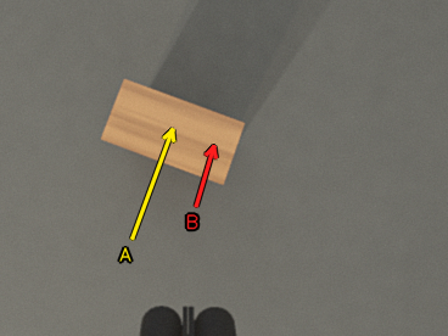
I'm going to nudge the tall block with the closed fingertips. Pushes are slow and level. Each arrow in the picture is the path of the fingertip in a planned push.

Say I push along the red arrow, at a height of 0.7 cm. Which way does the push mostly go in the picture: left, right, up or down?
up

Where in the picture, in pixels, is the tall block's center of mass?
[174, 136]

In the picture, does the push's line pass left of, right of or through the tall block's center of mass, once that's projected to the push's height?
Right of it

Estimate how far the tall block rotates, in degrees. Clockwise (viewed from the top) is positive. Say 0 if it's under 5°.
-20
